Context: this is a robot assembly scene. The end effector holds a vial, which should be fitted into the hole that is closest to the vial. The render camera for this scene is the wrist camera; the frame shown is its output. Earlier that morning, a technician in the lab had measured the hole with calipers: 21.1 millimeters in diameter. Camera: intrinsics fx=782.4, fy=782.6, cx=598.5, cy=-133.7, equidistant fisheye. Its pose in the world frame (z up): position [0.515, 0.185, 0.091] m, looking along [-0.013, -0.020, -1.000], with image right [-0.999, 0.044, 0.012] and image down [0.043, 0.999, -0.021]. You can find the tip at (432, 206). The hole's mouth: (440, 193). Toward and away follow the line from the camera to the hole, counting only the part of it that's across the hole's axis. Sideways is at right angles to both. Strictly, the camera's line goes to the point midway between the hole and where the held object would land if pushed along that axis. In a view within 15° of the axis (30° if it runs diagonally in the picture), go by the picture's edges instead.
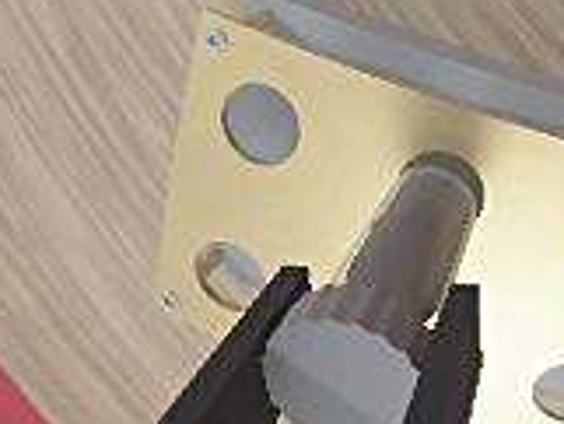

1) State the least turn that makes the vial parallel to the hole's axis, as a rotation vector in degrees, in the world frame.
[0, 0, 0]
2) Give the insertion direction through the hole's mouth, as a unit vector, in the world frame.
[0.00, 0.00, -1.00]
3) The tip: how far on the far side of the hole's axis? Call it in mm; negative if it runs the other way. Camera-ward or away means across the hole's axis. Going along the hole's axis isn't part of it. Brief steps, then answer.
Tip at (432, 206), hole at (440, 193)
Gap along the axis ≈ 8.3 mm
Pushed straight in, it lands at (439, 192)
Its miss has a component of 0.1 px nearer to the camera
Scale that way ≈ 3.8 px/mm
Offset = 0.1 / 3.8 = 0.0 mm
So: 0.0
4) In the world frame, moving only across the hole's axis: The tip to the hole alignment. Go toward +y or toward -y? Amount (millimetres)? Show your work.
Move to the right ≈ 0.3 mm, along [-0.88, 0.47, 0.00]
Move further from the camera ≈ 0.0 mm, along [0.47, 0.88, 0.00]
y: 0.3 × 0.47 + 0.0 × 0.88 = 0.1 mm
So: +y, 0.1 mm
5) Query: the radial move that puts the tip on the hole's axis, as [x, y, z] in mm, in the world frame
[-0.2, 0.1, 0.0]
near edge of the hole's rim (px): (458, 156)
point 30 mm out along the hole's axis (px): (413, 249)
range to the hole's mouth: 18.6 cm
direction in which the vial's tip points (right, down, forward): [-0.01, 0.01, 1.00]
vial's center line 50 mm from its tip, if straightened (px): (376, 322)
